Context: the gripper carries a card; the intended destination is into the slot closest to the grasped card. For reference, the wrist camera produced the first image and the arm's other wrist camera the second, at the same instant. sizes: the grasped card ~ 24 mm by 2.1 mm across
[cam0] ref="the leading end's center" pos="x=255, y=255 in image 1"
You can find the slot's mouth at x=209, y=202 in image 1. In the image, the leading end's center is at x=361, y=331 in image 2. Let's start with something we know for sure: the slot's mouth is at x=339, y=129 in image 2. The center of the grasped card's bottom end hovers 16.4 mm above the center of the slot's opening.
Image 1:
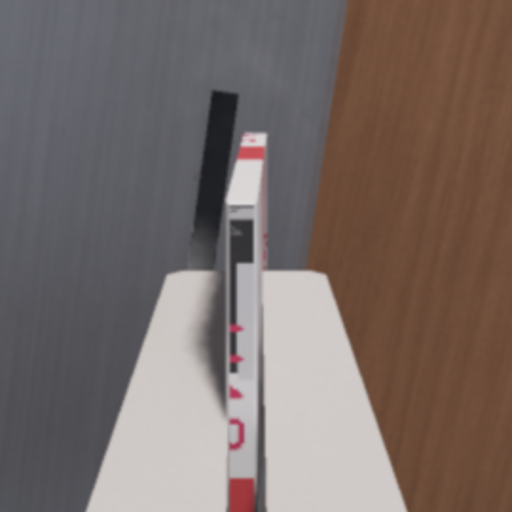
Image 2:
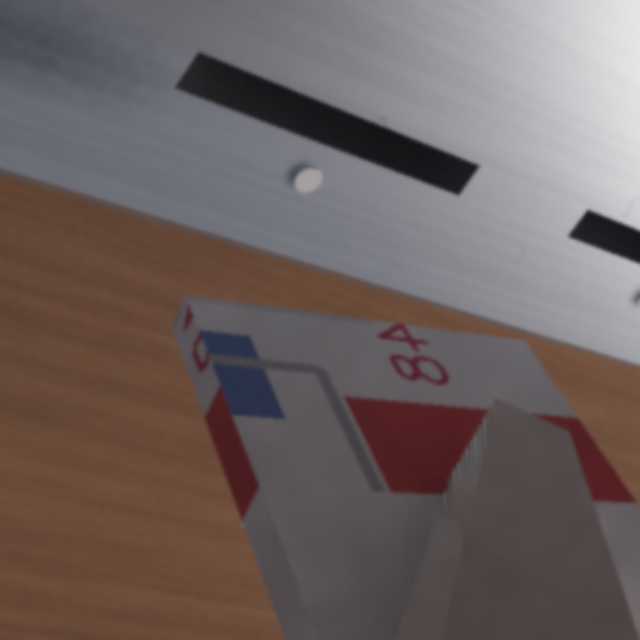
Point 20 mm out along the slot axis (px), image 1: x=204, y=245
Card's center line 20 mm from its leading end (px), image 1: x=247, y=318
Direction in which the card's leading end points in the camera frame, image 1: [0.04, -0.15, 0.99]
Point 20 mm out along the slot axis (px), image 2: x=442, y=310
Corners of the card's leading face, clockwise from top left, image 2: x=184, y=293, x=523, y=338, x=509, y=364, x=170, y=323
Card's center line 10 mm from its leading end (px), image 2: x=422, y=442
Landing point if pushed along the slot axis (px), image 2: x=288, y=180
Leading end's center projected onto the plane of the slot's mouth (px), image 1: x=253, y=218
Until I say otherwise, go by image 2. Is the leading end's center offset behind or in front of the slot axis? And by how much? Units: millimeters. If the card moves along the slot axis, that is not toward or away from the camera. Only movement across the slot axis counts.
2 mm behind
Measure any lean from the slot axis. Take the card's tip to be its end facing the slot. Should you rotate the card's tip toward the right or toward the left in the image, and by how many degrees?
Toward the right, 1.8°
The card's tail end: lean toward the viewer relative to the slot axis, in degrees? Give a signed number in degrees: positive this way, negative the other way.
1.8
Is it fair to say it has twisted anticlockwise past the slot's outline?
Yes
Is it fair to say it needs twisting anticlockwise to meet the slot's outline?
No
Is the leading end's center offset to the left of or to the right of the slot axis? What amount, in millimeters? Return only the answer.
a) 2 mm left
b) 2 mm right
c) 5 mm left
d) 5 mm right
c
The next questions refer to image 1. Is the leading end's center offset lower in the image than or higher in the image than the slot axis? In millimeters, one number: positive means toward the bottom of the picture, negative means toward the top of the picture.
2
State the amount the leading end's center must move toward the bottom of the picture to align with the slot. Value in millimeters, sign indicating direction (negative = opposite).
-2
